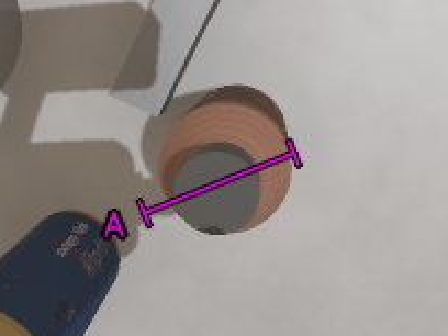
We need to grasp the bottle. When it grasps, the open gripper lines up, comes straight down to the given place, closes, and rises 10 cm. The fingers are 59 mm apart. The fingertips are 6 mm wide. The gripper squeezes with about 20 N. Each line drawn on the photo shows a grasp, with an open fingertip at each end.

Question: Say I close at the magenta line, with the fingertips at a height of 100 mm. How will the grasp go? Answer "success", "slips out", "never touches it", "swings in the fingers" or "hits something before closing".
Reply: success
